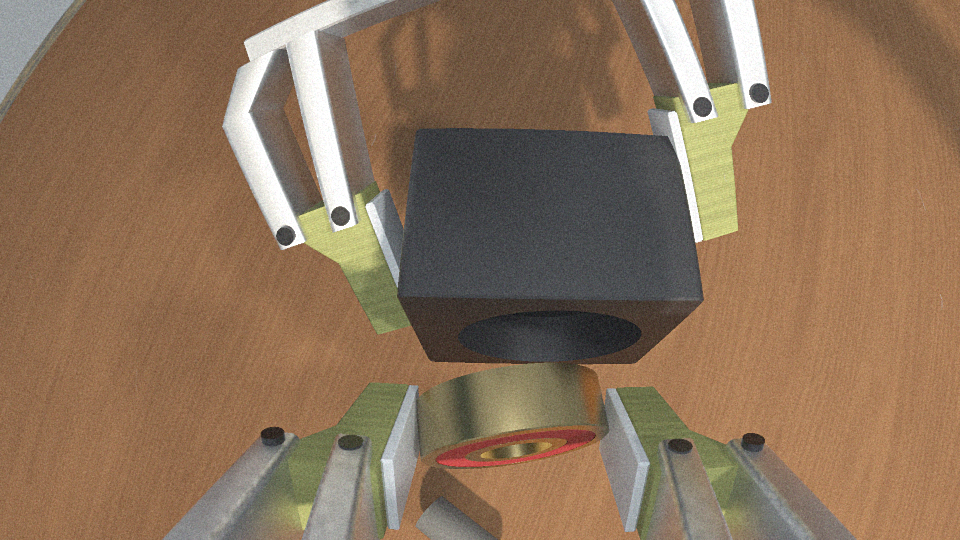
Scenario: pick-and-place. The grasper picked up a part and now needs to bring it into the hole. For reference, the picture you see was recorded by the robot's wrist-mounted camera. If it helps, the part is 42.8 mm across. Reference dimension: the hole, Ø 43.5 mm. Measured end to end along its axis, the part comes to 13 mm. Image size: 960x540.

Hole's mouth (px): (549, 340)
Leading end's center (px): (507, 396)
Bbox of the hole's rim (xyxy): [458, 310, 640, 361]
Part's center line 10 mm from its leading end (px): (514, 438)
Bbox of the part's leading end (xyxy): [415, 362, 597, 421]
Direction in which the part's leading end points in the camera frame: [-0.13, -0.85, 0.51]
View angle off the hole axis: 74.3°
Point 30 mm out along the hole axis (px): (550, 468)
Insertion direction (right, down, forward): [0.03, -0.92, 0.40]
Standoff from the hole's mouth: 13 mm
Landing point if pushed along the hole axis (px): (508, 341)
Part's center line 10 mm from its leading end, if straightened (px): (506, 439)
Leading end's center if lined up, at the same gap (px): (550, 395)
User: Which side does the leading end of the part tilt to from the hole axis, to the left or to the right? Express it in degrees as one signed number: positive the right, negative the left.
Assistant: -9.8
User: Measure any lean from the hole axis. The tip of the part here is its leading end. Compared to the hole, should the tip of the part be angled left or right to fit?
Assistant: Right.
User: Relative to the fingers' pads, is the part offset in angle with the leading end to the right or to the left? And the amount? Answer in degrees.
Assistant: 9.3° left
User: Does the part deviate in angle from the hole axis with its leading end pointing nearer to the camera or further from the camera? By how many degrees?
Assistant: 6.5° further
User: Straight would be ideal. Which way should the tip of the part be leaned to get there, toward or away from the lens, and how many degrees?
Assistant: Toward the lens, 6.5°
